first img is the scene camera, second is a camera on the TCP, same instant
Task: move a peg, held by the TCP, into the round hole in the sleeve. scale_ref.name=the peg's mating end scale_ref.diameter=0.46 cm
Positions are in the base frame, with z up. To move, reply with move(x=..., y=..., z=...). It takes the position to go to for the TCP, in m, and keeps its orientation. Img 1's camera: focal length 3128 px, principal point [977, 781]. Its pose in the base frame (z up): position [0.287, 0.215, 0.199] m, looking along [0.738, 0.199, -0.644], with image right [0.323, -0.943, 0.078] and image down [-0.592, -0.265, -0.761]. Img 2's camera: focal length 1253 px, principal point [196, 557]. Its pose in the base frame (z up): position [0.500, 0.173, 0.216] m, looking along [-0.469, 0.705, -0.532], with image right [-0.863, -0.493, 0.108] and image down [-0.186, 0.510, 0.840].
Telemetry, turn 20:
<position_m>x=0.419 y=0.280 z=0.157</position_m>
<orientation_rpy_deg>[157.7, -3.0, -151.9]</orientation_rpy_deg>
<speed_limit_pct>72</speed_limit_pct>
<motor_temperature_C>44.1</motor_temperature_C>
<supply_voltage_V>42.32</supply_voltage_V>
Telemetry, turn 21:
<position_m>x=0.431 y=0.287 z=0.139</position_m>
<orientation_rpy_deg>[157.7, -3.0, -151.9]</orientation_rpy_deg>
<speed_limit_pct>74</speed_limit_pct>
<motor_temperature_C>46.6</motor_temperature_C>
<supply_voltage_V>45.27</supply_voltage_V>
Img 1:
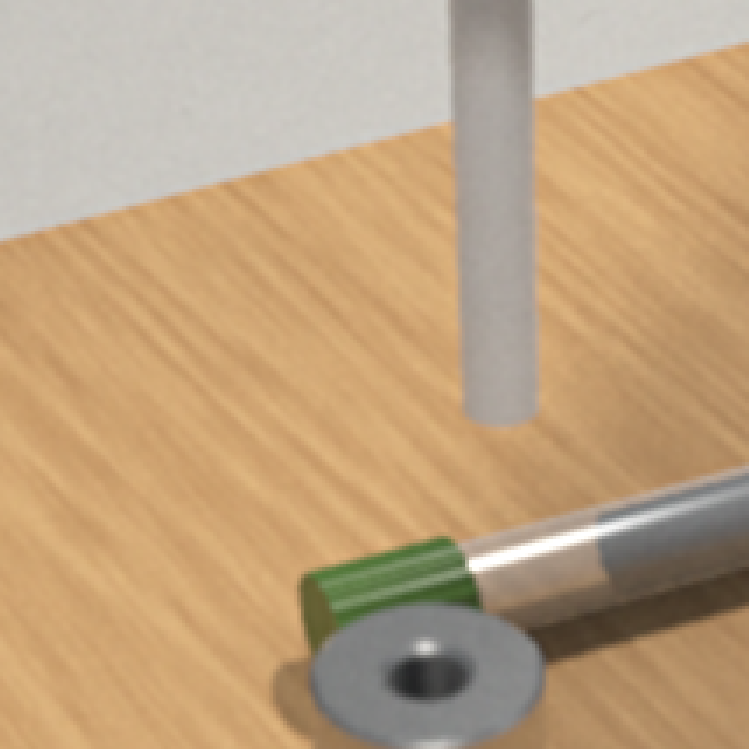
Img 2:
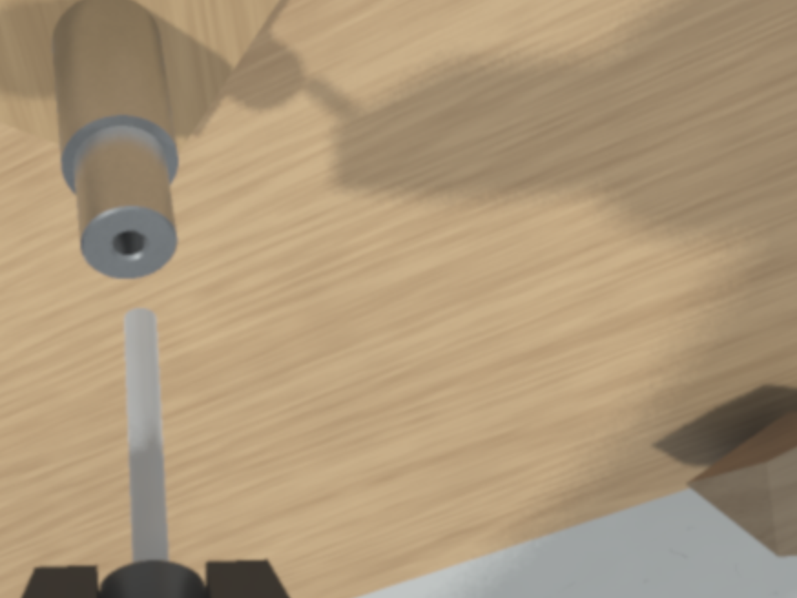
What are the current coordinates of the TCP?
x=0.431 y=0.287 z=0.139
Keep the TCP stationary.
move(x=0.431, y=0.287, z=0.139)
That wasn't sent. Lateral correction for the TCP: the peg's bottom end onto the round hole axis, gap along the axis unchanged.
move(x=0.429, y=0.291, z=0.139)
